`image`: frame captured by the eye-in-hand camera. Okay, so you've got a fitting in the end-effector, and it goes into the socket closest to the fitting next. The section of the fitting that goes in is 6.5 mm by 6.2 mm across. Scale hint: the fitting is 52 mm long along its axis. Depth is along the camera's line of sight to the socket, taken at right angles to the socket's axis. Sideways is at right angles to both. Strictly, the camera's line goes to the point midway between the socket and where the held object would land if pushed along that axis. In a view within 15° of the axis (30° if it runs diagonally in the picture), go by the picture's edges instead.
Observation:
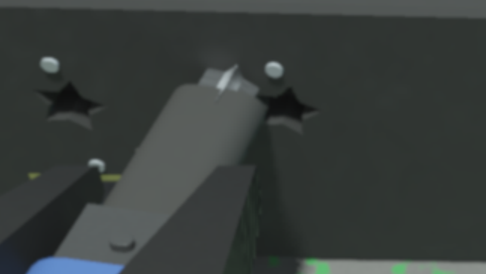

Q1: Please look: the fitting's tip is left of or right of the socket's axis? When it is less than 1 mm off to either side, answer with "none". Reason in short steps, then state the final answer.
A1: Tip at [232, 84], socket at [285, 110]
Gap along the axis ≈ 0.7 mm
Pushed straight in, it lands at [233, 79]
Its miss has a component of 57.9 px left
Scale that way ≈ 8.28 px/mm
Offset = 57.9 / 8.28 = 7.0 mm
Answer: left

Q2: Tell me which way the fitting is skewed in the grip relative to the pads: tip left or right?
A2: right

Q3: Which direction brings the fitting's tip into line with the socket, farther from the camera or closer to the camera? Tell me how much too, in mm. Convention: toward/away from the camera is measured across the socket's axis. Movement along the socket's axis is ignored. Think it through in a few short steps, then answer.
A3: Tip at [232, 84], socket at [285, 110]
Gap along the axis ≈ 0.7 mm
Pushed straight in, it lands at [233, 79]
Its miss has a component of 16.4 px closer to the camera
Scale that way ≈ 5.29 px/mm
Offset = 16.4 / 5.29 = 3.1 mm
Answer: 3.1 mm farther

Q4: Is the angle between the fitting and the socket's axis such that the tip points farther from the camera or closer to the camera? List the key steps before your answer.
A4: If it were straight, the fitting would be seen about 48° from end-on
It's seen about 40° from end-on
Its rear end leans 48 - 40 = 8° closer to the camera, so its tip points farther from the camera
Answer: farther

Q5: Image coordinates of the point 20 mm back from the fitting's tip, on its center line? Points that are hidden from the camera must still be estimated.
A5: [174, 184]

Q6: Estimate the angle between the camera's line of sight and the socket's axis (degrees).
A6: 48

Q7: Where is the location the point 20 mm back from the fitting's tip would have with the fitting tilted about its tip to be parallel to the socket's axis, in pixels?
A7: [197, 208]

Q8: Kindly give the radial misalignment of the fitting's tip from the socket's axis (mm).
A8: 7.7
